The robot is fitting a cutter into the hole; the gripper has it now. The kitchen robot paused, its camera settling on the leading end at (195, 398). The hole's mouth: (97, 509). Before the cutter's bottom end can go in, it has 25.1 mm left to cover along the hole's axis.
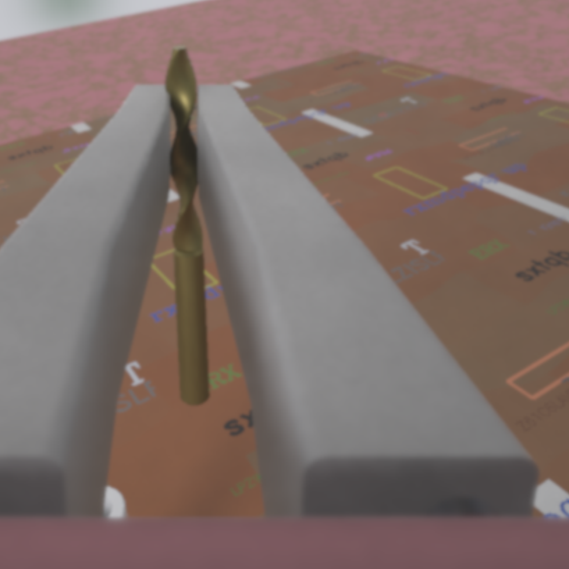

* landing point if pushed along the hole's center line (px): (204, 480)
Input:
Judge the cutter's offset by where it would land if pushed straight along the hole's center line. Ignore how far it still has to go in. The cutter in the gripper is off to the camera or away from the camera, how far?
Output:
Away from the camera, 1.0 mm.
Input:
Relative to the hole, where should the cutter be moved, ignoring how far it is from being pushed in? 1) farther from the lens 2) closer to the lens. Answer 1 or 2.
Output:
2
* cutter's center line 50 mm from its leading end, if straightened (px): (172, 207)
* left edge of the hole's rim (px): (82, 512)
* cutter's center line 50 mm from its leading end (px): (185, 192)
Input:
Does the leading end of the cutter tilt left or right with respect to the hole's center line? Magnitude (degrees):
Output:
left, 5°
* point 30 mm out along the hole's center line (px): (78, 408)
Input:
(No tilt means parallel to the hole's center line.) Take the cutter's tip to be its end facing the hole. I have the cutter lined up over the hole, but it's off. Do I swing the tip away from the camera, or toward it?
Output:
Away from the camera.
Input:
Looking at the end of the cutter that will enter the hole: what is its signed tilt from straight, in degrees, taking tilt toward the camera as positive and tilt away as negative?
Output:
8°
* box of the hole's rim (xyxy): [82, 495, 112, 523]
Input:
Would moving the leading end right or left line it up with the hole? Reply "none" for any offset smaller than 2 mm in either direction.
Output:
left
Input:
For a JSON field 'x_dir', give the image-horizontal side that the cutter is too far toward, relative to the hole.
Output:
right
